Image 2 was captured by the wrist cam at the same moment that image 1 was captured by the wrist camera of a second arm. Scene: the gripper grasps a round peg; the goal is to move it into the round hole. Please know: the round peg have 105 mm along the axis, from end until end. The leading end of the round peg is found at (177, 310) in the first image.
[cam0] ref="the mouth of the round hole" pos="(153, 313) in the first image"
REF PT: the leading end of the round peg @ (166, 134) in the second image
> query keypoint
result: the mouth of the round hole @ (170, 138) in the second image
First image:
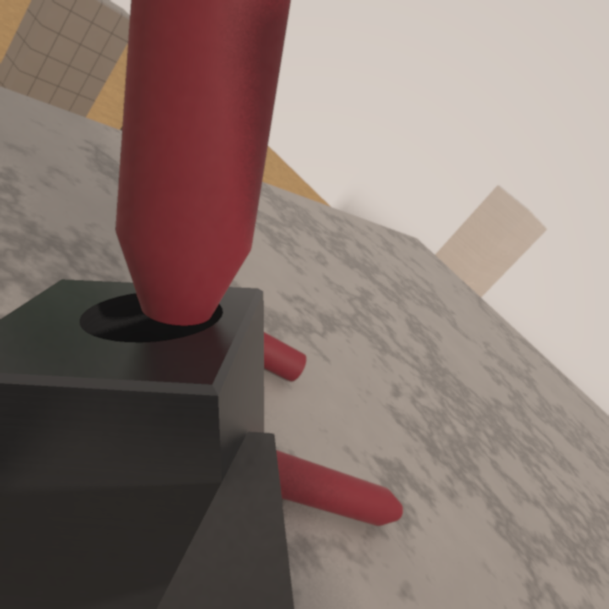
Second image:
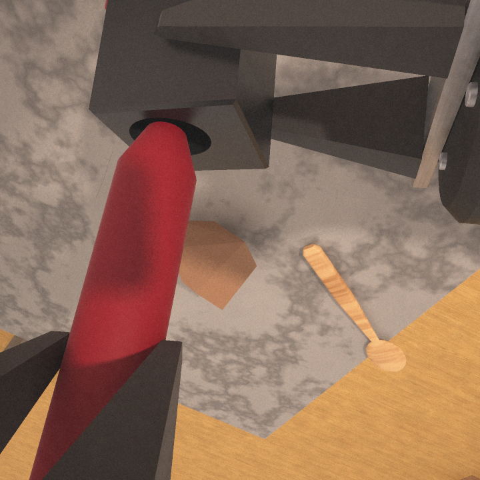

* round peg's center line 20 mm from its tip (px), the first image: (190, 189)
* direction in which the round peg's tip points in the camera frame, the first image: [-0.19, 0.92, 0.35]
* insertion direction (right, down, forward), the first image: [-0.02, 0.93, 0.36]
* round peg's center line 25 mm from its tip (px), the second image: (147, 216)
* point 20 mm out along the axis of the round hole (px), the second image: (162, 205)
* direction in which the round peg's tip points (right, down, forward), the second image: [0.13, -0.92, 0.38]
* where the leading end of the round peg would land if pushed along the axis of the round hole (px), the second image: (166, 131)
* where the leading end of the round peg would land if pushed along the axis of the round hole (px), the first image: (177, 316)
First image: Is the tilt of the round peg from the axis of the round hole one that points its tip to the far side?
yes
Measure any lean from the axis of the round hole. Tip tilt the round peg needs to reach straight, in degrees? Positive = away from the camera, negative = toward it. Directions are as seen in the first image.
-2°
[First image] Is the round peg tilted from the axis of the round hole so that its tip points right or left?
left
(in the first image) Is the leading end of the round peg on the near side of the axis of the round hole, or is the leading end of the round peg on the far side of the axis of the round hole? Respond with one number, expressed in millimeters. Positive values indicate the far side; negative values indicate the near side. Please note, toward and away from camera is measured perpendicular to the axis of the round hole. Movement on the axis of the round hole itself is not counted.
-2.1
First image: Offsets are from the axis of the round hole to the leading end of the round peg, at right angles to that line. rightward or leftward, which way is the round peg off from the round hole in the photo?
rightward
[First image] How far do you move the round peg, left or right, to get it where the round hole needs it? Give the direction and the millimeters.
3.8 mm left
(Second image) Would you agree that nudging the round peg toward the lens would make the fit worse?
Yes
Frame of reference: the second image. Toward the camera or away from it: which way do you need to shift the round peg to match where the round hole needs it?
Away
